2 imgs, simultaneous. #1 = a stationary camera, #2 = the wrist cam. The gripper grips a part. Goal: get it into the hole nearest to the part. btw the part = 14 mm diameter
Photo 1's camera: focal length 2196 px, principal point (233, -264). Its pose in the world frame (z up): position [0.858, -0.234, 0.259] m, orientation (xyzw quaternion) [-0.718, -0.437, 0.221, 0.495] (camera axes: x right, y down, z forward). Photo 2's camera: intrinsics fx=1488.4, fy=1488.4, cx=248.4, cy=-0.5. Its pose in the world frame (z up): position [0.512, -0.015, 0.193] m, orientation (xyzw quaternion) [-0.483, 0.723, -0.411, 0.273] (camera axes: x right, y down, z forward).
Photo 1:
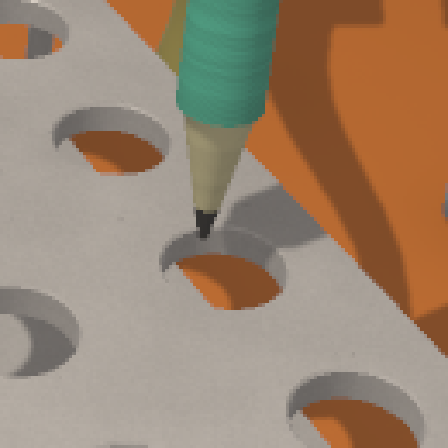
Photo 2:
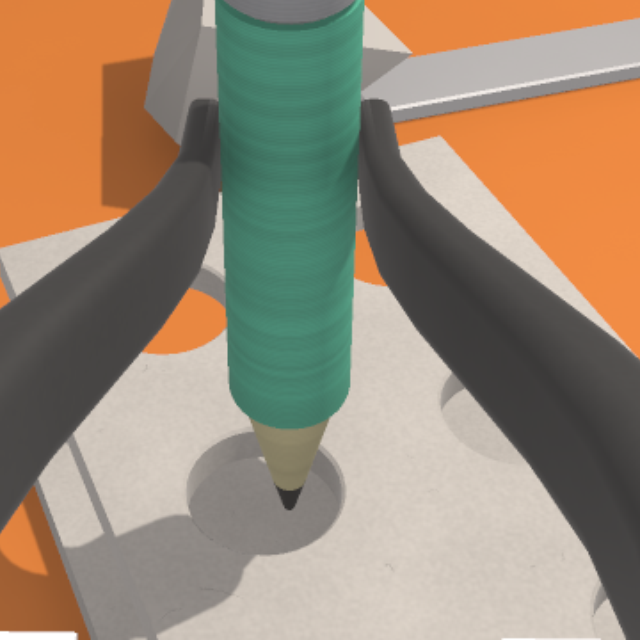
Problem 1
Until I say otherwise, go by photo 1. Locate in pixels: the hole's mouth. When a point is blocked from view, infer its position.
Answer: (225, 266)
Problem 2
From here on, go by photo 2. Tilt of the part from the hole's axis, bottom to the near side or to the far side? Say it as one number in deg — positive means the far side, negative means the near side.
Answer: 5.4
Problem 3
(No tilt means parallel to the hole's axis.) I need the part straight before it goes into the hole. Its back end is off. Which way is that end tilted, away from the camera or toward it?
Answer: Toward the camera.
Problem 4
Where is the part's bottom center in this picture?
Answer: (289, 505)
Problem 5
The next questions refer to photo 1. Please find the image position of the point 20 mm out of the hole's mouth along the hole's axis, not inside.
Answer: (239, 161)
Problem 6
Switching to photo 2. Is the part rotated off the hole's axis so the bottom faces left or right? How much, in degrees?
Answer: Right, 0.9°
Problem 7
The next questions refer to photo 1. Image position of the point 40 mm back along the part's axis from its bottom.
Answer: (232, 10)
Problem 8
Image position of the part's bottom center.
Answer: (202, 237)
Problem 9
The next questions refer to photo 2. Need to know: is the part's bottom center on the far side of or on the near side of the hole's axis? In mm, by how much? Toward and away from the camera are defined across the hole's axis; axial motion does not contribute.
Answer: Near side, 4.4 mm
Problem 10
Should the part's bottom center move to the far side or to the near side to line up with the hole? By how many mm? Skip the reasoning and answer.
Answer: Far side, 4.4 mm
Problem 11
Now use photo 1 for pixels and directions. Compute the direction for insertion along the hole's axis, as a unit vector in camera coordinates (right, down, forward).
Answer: [-0.11, 0.90, 0.41]
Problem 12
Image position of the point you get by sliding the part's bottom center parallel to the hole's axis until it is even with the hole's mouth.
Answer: (201, 248)
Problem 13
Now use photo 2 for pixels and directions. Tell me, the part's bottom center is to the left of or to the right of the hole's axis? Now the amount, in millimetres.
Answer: Right, 3.2 mm
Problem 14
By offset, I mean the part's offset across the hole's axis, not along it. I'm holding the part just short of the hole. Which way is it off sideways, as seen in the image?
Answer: Right.
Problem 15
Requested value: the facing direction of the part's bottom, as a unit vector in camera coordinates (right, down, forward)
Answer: [0.02, 0.81, 0.59]
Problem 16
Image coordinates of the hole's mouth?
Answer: (263, 487)
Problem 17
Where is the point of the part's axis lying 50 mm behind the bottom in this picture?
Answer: (289, 215)
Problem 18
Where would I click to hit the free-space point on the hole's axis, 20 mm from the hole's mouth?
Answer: (265, 373)
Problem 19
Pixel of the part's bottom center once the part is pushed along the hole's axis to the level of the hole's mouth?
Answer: (289, 516)
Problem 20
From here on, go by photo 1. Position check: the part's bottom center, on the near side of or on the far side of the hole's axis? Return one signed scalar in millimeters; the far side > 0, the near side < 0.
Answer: 3.7
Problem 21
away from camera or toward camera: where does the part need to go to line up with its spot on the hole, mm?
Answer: toward camera, 3.7 mm
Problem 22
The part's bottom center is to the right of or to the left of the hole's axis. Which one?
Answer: Left
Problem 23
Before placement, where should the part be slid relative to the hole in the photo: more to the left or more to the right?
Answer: It should be slid more to the right.
